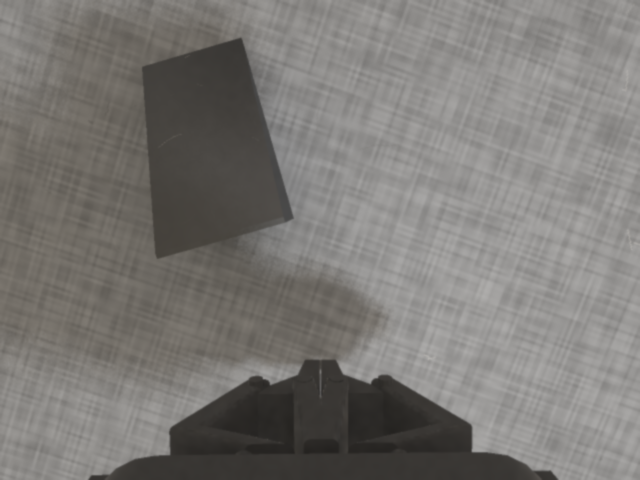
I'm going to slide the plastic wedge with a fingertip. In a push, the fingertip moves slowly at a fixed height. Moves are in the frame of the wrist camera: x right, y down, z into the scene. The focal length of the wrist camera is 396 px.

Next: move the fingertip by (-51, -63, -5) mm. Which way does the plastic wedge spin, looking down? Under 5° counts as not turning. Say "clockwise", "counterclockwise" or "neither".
clockwise
